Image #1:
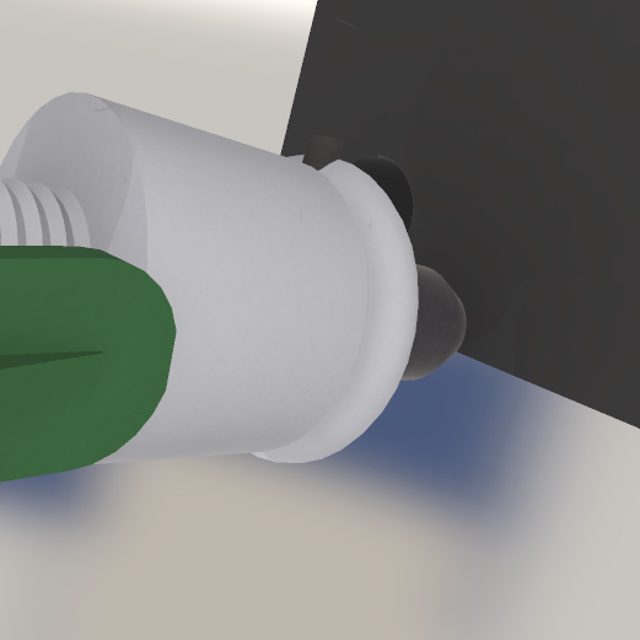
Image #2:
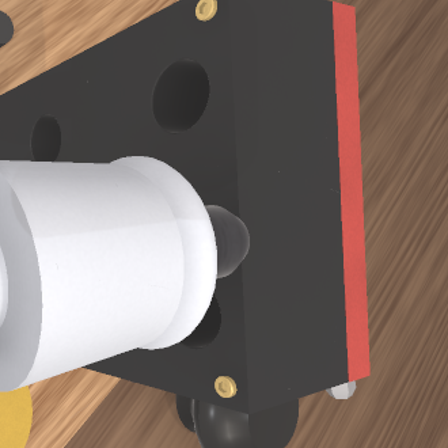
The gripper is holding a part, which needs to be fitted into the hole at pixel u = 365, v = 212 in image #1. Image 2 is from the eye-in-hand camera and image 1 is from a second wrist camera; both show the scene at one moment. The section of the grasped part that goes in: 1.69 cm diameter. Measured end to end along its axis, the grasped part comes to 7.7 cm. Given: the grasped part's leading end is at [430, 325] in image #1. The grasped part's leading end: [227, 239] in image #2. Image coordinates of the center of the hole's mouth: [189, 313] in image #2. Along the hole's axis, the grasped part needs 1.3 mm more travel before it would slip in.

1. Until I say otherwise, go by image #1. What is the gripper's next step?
Swing the part's back end 4° toward the bottom of the picture, pivoting on its tip. Shift the part 16.5 mm toward the top of the picture and 15.4 mm to the far side. Then push it straight in.
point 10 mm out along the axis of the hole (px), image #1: [320, 207]
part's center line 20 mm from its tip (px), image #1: [330, 313]
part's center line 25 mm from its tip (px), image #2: [144, 251]
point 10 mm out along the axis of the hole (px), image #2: [161, 317]
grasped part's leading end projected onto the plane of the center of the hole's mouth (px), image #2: [230, 239]
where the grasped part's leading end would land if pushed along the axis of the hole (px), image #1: [436, 325]
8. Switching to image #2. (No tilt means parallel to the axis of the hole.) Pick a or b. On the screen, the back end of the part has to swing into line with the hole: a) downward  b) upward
b
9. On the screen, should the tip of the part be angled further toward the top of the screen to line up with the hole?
No
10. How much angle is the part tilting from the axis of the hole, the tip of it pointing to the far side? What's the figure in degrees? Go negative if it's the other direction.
-3
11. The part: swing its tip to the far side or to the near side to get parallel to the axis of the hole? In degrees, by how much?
3° to the far side
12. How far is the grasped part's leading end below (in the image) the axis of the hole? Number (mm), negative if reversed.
-16.5
